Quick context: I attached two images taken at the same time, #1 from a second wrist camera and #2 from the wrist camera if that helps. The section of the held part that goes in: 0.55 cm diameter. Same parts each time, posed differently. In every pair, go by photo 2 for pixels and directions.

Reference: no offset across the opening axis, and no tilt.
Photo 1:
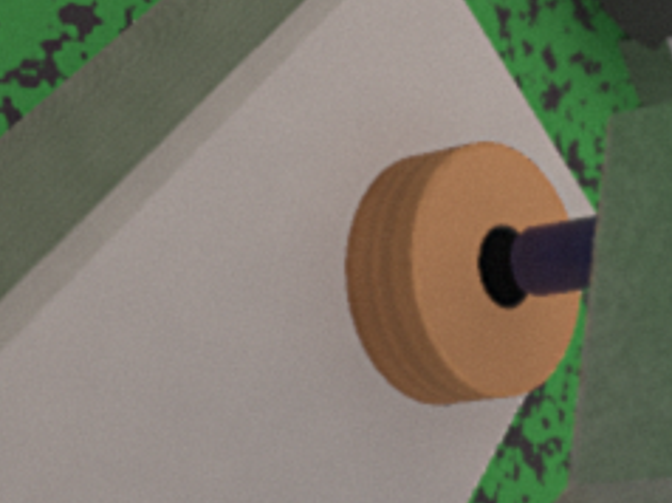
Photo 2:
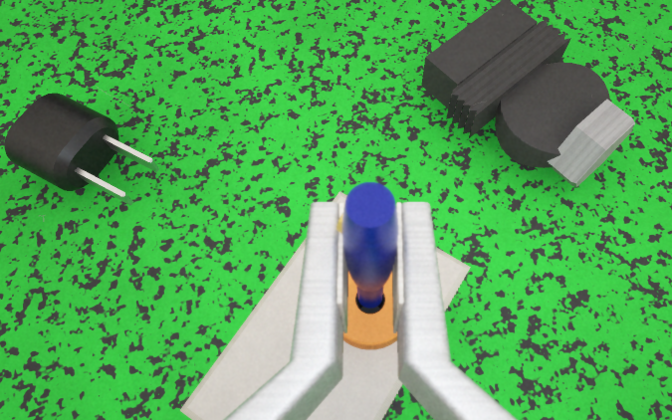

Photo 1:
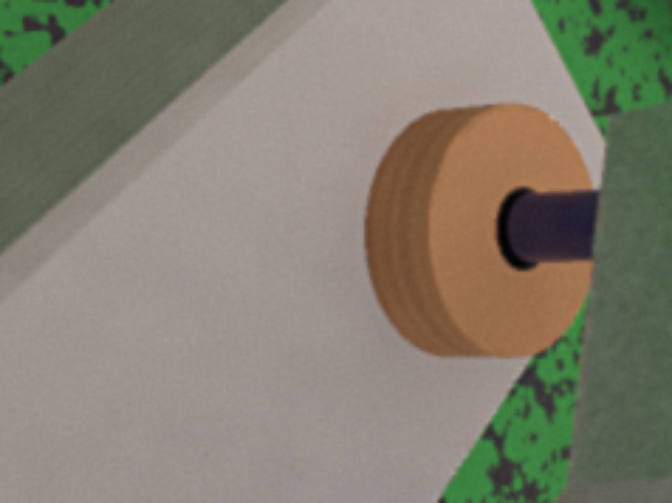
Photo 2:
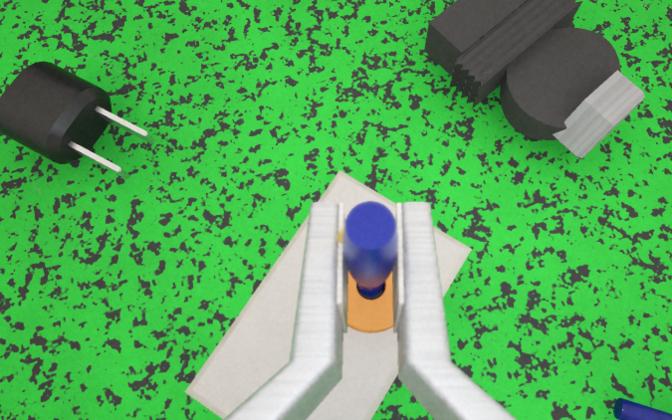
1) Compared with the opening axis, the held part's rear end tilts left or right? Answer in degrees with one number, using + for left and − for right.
0

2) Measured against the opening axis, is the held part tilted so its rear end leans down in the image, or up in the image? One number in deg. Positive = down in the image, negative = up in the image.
0

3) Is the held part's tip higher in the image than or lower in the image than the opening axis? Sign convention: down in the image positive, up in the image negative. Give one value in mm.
0.0
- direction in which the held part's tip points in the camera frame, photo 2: [0.00, 0.30, 0.95]

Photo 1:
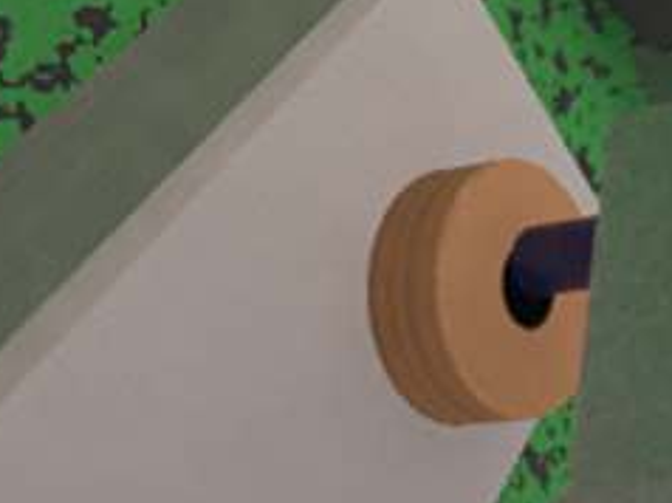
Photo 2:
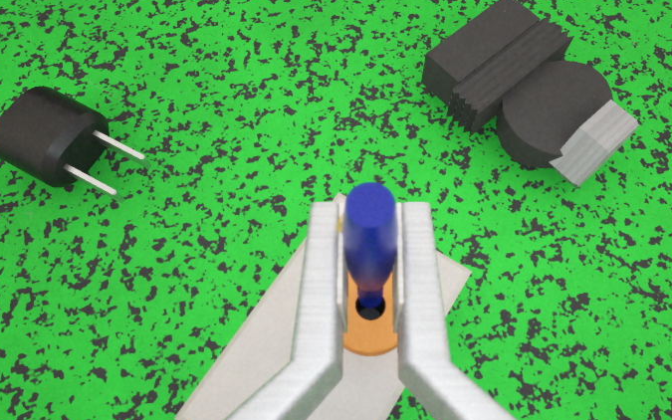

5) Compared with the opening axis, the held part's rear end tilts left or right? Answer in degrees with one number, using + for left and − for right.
1

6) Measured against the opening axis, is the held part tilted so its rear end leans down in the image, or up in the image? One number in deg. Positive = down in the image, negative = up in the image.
-1

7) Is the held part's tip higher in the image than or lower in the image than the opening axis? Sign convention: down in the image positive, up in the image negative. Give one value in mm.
-1.9
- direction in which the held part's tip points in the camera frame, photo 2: [0.00, 0.41, 0.91]

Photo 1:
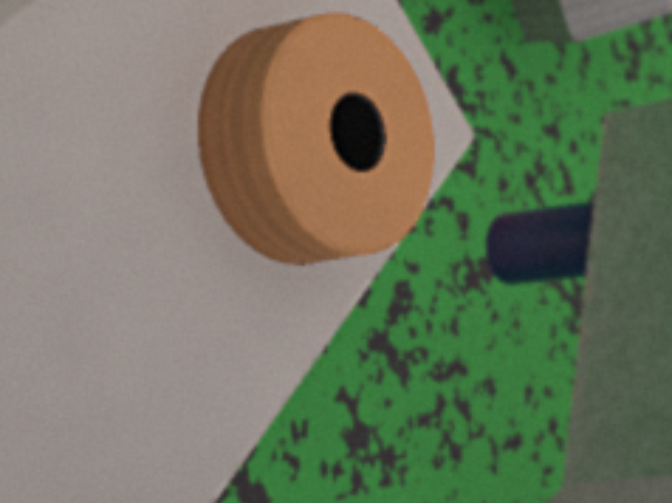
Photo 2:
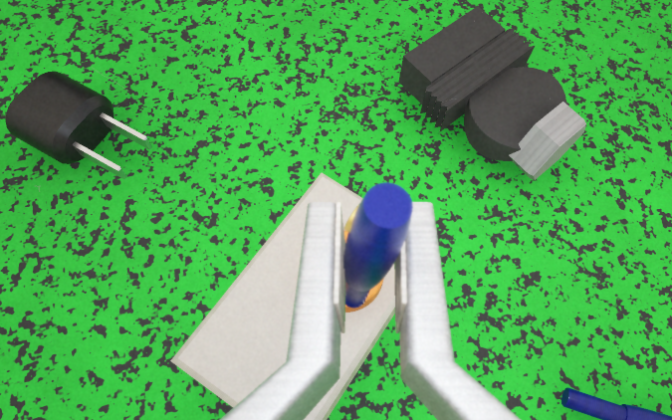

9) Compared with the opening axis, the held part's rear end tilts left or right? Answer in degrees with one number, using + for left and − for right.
-4

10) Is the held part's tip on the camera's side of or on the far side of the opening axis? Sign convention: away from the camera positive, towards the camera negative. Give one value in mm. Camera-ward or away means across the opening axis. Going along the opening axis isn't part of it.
-11.1
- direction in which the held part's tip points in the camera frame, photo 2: [-0.13, 0.41, 0.91]

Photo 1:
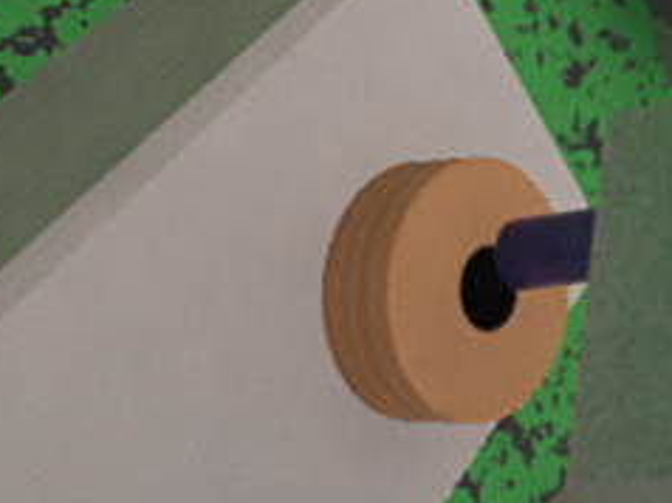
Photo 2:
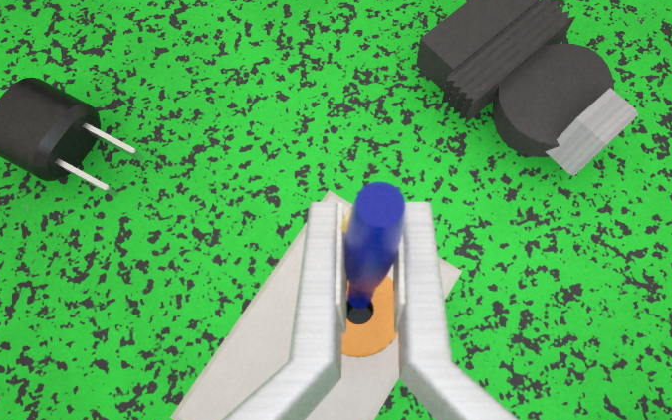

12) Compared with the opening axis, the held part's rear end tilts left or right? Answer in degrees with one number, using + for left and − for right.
-4

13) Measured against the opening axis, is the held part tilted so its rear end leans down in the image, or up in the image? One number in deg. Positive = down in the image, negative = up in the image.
-7

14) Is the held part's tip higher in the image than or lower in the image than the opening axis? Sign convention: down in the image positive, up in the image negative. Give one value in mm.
-2.6
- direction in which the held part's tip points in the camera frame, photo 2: [-0.08, 0.41, 0.91]
